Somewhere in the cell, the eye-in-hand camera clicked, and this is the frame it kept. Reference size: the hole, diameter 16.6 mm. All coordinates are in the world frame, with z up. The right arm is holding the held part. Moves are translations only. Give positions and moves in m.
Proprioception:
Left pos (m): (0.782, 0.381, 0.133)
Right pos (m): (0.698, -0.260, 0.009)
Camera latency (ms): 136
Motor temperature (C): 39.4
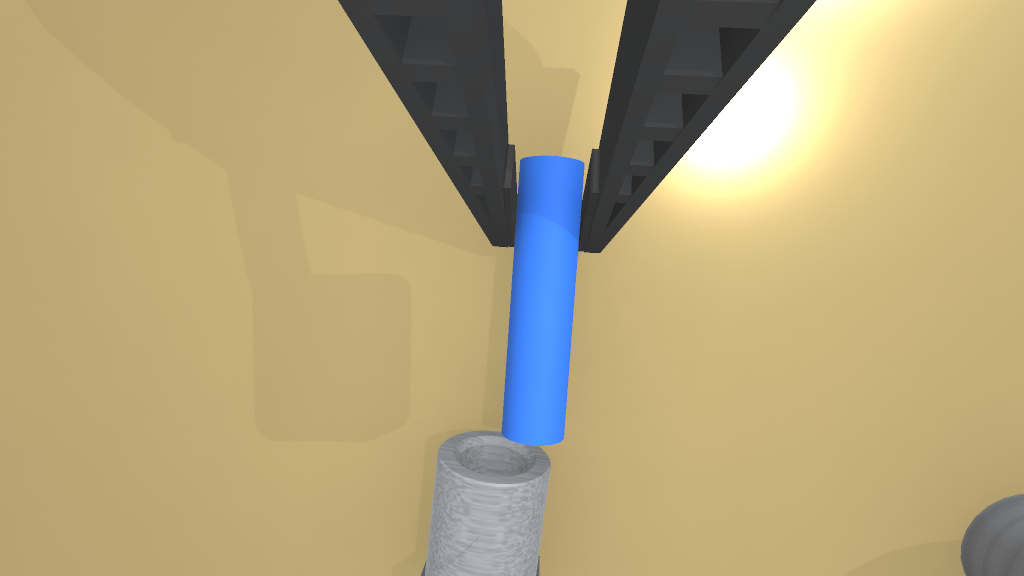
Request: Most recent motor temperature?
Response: 39.4 C

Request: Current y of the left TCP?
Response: 0.381 m
